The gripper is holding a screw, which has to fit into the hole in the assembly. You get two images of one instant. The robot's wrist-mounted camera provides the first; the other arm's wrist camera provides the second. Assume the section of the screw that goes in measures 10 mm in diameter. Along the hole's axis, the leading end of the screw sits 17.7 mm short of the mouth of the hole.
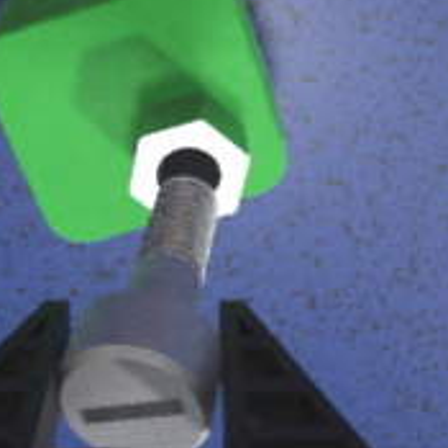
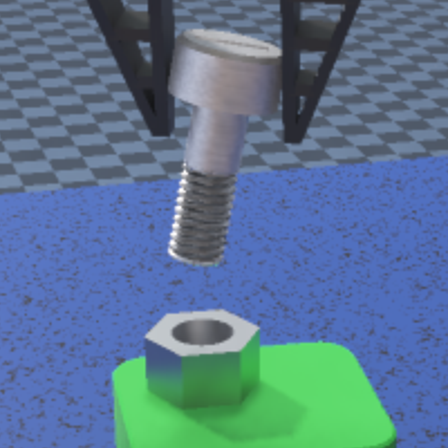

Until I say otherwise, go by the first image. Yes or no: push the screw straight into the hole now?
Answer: No. Swing the screw's tail end 10° right and 6° closer to the camera, pivoting on its tip. Shift the screw 6.4 mm farther from the camera. Then push it straight in.
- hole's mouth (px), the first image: x=188, y=175
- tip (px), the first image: x=188, y=200
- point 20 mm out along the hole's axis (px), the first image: x=188, y=246
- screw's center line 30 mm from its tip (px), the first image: x=146, y=354
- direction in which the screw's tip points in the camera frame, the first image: [0.17, -0.47, 0.87]
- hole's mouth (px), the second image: x=202, y=332
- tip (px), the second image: x=195, y=257
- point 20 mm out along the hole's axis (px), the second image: x=200, y=231
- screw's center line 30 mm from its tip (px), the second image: x=224, y=92
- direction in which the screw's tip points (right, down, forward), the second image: [-0.22, 0.92, 0.34]
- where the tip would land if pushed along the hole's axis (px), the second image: x=197, y=347
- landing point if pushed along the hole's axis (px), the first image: x=188, y=142
